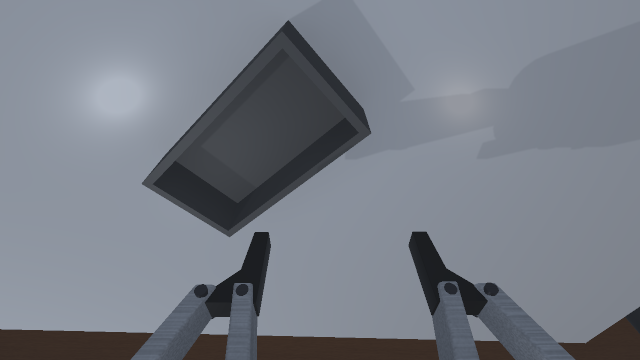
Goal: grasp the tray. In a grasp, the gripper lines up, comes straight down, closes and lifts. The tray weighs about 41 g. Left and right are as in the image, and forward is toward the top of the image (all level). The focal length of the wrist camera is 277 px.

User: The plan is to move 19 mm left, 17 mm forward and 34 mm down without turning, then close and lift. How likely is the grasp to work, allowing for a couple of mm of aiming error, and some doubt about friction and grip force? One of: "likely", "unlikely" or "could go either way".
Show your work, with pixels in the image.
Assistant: Open fingertips: (240, 168) and (364, 168)
Their height above the table: 17 mm
Way in: clear.
The fingers overlap it by 10 mm from their tips.
Width at the pads: 16 mm
Once gripped, the pads press on it head-on.
Weight: about 41 g
Center of mass: (255, 142), 28 mm horizontally from the middle of where it's gripped
The pads can hold that.
Answer: likely
